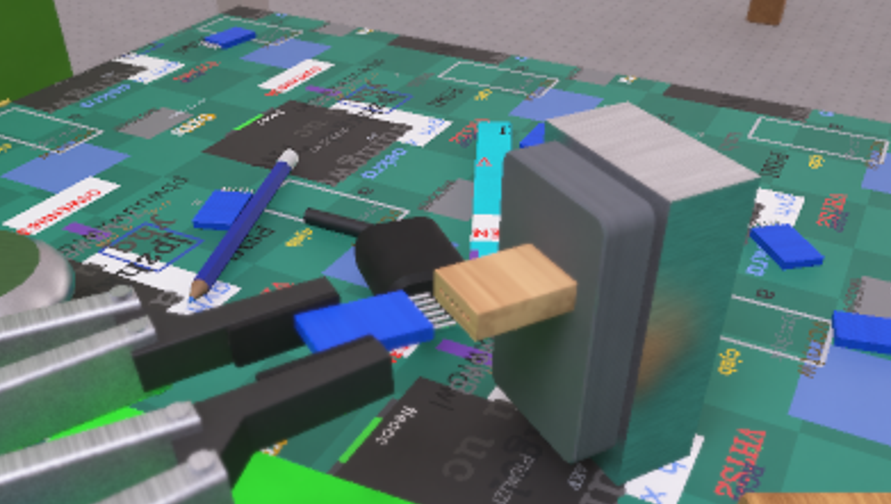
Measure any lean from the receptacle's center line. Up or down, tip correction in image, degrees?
Up 3°

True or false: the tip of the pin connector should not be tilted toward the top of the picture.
False
